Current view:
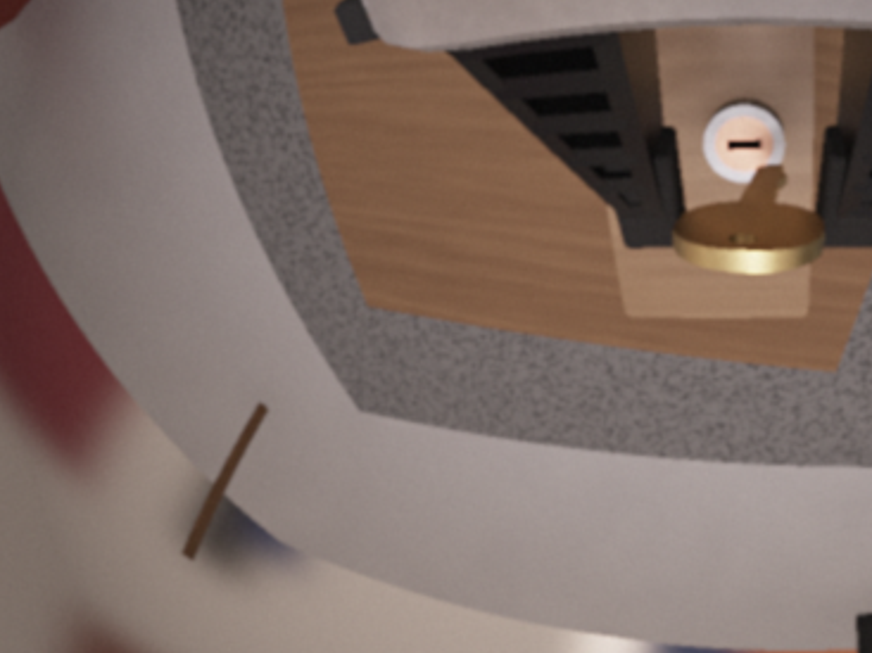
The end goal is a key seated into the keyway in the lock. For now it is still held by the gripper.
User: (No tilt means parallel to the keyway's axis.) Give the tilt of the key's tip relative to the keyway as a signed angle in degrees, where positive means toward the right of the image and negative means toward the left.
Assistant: +6°
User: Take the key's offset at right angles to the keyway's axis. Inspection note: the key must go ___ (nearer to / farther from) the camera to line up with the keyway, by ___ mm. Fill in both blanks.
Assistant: Nearer to, 2.9 mm
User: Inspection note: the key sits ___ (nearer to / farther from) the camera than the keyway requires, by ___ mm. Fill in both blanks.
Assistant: Farther from, 2.9 mm
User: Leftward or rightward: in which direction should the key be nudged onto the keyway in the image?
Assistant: Leftward
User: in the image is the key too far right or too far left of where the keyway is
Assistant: too far right
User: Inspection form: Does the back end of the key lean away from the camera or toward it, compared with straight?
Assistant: The back end leans 6° toward the camera.
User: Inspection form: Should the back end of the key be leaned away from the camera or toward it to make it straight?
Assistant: The back end should be leaned 6° away from the camera.
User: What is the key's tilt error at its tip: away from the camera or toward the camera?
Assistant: The tip is off by 6° away from the camera.
